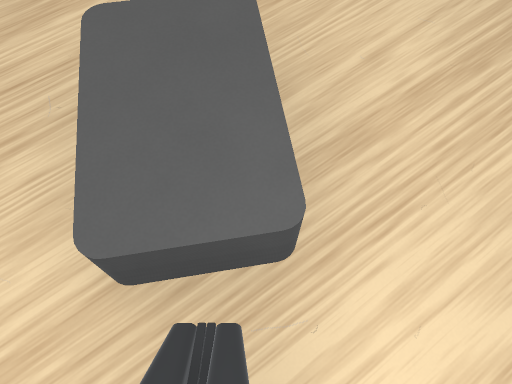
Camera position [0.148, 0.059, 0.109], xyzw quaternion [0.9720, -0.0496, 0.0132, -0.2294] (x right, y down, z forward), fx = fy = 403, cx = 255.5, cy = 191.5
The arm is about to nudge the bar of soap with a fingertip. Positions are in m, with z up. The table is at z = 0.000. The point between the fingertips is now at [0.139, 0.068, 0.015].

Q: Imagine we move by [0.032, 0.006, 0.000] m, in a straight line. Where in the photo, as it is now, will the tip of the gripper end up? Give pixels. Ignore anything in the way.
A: [347, 306]

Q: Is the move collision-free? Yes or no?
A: Yes
